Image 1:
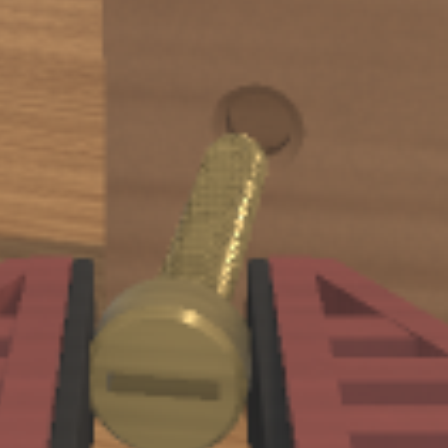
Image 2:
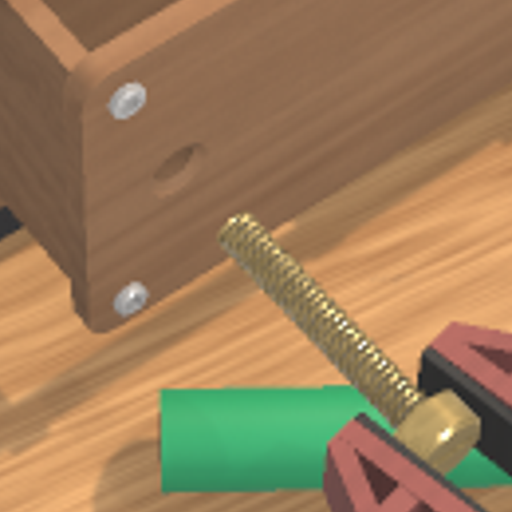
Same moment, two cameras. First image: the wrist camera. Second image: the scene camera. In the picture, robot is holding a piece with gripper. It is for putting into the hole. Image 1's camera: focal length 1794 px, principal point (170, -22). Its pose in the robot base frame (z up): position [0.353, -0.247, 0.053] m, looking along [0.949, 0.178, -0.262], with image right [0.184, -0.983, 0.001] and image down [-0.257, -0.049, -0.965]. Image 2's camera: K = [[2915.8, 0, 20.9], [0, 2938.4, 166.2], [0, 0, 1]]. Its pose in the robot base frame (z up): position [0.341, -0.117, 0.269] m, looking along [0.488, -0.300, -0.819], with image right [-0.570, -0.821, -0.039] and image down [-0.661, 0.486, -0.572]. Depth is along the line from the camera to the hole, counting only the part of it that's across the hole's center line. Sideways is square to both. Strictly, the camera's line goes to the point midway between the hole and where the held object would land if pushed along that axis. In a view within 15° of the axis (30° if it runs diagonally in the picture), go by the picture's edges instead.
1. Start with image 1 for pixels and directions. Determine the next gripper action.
Shift the piece 1 mm right and 1 mm to the far side. Then guide it straight in.
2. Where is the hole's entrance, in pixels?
(257, 130)
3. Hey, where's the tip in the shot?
(236, 163)
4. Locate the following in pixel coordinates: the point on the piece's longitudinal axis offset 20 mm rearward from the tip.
(200, 273)
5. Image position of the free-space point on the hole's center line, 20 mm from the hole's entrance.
(217, 226)
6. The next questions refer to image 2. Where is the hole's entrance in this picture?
(179, 169)
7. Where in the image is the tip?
(233, 227)
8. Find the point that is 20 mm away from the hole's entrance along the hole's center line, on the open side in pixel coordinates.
(289, 293)
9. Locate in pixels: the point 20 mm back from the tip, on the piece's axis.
(352, 352)
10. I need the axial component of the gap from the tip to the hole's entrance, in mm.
10
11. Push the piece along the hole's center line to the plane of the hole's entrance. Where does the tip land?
(177, 165)
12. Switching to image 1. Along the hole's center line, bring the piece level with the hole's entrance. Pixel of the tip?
(254, 118)
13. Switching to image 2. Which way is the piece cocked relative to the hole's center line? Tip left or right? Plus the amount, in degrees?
2° left
